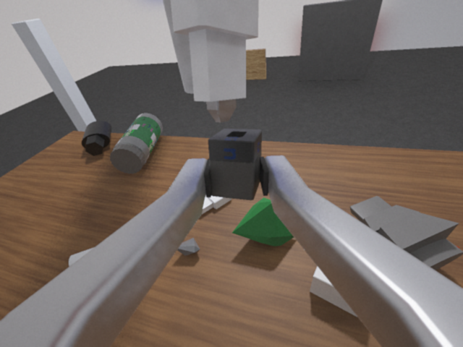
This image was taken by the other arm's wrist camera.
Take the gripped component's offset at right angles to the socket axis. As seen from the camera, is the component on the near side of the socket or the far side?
near

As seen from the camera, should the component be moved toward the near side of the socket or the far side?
far

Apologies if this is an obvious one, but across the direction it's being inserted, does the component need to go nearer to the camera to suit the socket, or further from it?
further

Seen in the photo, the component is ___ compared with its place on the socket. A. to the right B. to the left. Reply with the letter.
B

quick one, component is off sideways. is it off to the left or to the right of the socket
to the left
